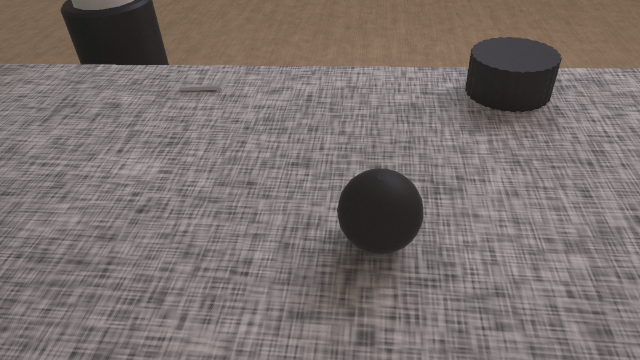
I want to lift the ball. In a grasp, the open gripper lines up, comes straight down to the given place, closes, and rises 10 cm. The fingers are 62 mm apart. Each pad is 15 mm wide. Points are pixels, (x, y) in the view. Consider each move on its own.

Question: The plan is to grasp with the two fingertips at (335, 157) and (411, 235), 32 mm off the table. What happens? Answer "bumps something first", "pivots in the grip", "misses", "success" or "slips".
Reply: slips

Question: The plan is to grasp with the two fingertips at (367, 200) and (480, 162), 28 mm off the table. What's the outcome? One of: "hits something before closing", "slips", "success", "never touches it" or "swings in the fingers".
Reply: hits something before closing

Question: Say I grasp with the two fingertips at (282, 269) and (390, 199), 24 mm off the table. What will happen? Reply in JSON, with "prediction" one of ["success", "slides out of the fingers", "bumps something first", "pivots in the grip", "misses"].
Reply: {"prediction": "bumps something first"}
